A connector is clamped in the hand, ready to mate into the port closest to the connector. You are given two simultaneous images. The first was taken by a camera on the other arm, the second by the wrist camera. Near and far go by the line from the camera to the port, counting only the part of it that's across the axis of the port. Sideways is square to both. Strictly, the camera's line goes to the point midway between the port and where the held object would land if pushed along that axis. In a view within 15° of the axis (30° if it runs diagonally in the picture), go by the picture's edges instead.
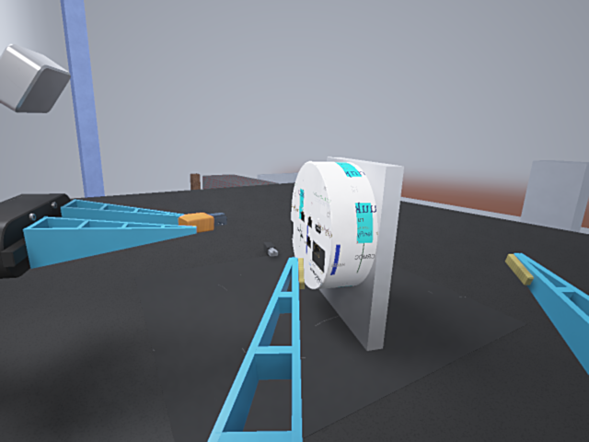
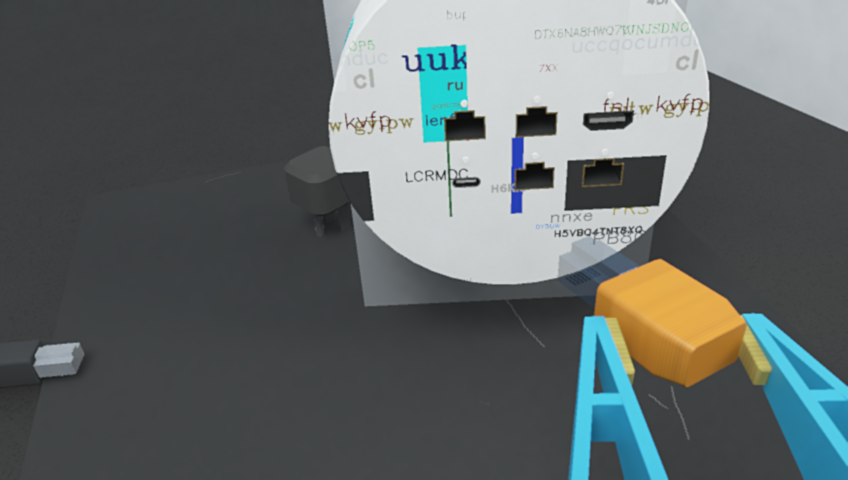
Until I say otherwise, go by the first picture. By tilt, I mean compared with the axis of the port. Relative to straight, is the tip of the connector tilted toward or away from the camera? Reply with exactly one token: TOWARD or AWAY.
AWAY

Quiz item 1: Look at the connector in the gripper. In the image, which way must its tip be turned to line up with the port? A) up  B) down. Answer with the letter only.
B

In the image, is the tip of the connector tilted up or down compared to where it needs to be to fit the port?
up

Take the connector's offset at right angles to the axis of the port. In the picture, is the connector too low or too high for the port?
It's too high in the picture.

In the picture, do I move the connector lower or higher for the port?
Move it lower in the picture.

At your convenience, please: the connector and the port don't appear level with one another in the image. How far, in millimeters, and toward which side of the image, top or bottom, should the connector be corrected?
Toward the bottom, 5.8 mm
